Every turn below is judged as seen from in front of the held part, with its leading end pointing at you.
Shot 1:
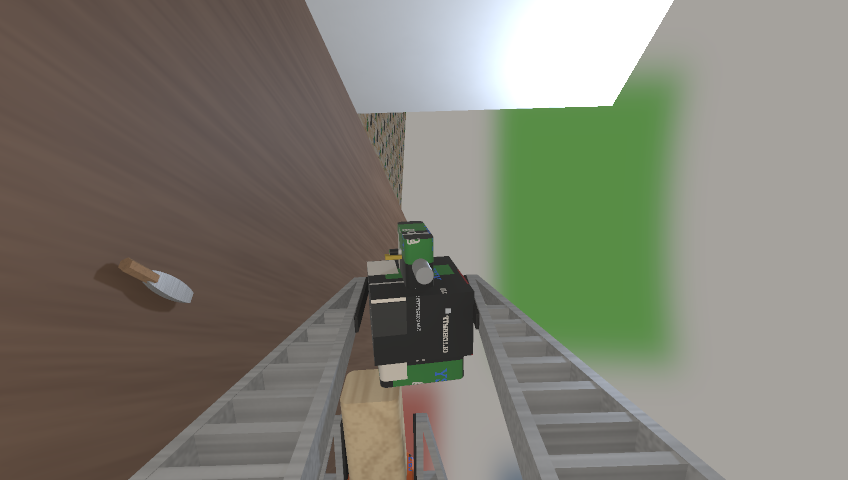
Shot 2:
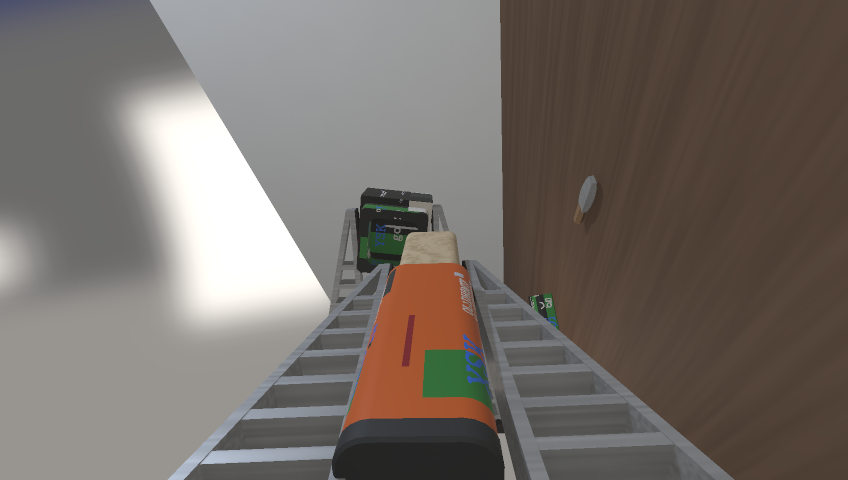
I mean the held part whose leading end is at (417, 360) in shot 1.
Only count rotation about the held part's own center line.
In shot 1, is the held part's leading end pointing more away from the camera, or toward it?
away
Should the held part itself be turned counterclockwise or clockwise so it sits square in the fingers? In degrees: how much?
counterclockwise, 8°
